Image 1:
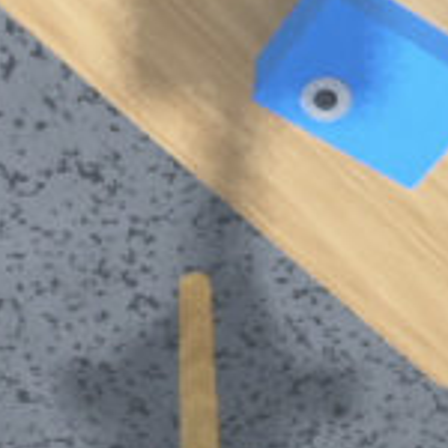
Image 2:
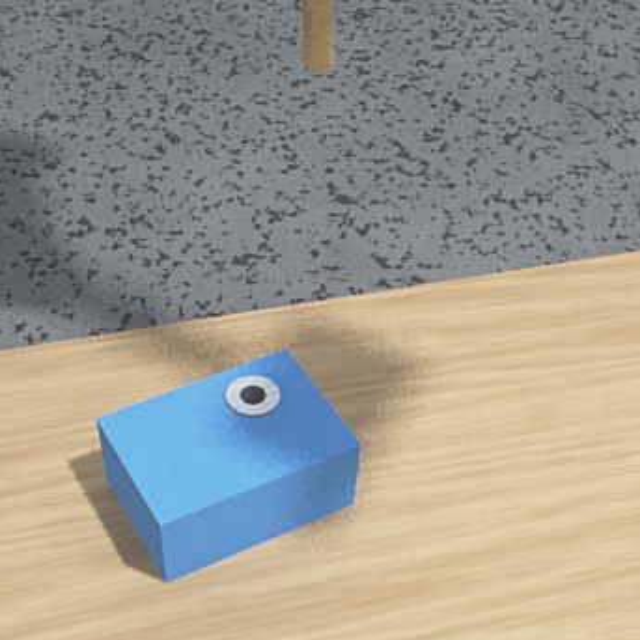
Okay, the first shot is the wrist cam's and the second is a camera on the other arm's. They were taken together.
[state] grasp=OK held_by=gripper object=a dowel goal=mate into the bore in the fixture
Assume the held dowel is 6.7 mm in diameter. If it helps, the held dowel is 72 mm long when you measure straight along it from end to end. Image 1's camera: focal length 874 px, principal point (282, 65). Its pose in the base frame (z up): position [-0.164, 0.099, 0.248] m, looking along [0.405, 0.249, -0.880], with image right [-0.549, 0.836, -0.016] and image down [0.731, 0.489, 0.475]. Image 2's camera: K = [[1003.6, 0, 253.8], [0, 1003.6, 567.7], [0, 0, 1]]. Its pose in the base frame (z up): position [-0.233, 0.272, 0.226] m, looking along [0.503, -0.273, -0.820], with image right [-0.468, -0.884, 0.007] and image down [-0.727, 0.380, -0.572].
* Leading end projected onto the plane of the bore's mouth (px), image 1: (221, 100)
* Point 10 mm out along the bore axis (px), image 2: (253, 368)
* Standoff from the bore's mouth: 77 mm
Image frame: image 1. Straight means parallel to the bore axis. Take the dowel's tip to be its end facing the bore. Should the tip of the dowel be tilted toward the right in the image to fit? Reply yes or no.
yes
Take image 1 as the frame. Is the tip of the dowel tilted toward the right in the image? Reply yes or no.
no
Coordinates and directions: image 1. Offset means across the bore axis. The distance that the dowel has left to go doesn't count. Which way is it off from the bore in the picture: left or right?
Left
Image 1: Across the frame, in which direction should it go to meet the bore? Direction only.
right
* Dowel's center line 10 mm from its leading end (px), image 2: (317, 24)
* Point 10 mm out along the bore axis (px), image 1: (326, 117)
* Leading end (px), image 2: (318, 66)
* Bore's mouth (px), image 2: (253, 394)
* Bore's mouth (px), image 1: (325, 99)
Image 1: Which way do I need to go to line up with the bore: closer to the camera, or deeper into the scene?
Closer to the camera.
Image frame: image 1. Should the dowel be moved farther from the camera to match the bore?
No
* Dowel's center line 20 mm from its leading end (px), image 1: (196, 353)
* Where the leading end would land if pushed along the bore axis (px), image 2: (302, 328)
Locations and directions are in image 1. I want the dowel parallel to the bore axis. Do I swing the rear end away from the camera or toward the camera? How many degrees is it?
1° toward
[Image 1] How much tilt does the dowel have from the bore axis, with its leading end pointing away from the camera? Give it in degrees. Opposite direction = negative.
-1
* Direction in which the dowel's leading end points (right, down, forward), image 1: [-0.11, -0.49, 0.87]
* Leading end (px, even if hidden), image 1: (194, 282)
